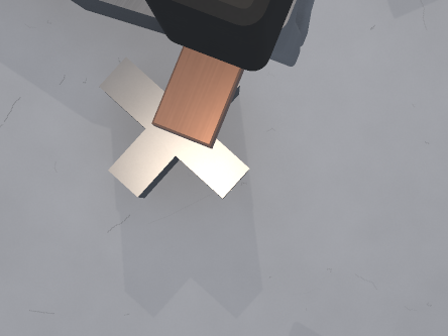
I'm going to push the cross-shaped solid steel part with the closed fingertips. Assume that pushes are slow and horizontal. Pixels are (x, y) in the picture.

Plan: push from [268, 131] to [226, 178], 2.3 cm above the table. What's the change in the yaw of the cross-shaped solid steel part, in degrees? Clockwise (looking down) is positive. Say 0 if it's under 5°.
26
